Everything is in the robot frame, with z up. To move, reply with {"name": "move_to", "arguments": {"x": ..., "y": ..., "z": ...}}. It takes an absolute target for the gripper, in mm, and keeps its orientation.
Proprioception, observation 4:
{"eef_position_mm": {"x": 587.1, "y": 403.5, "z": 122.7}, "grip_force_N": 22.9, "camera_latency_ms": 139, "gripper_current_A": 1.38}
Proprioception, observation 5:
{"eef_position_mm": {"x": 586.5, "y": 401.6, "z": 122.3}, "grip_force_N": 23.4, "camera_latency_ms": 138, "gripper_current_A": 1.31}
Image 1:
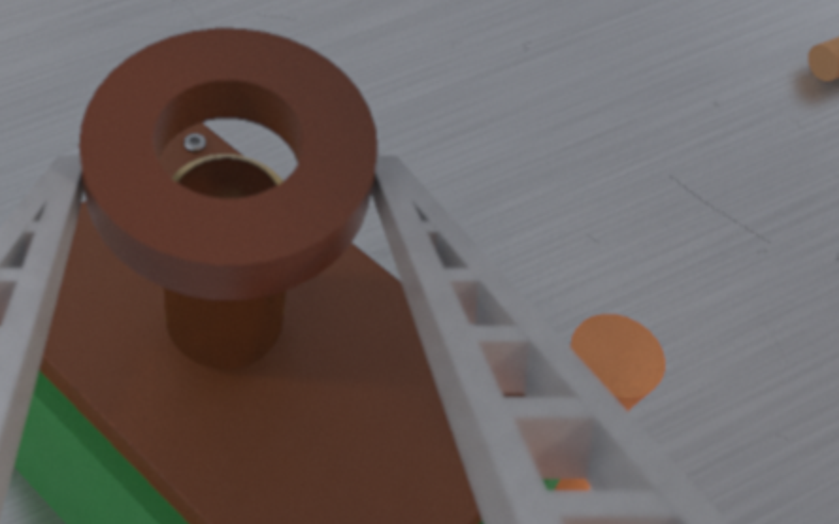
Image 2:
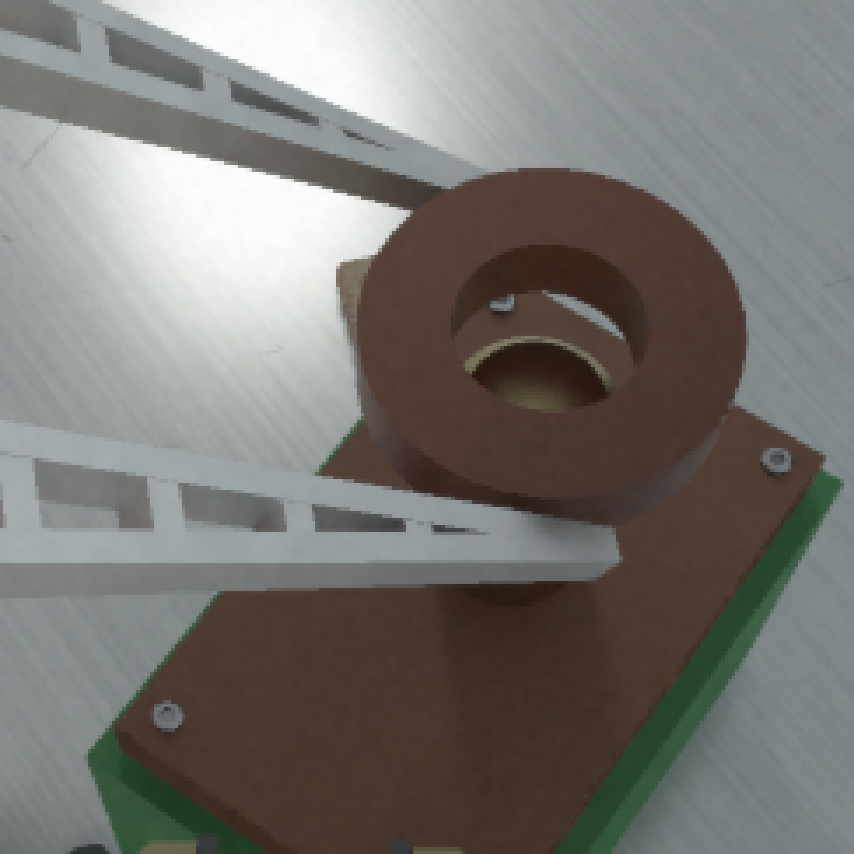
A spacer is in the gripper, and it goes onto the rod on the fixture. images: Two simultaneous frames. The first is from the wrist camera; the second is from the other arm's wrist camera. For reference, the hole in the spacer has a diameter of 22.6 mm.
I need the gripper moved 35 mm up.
{"name": "move_to", "arguments": {"x": 586.5, "y": 401.6, "z": 157.3}}
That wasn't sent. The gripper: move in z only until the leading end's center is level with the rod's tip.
{"name": "move_to", "arguments": {"x": 586.5, "y": 401.6, "z": 115.1}}
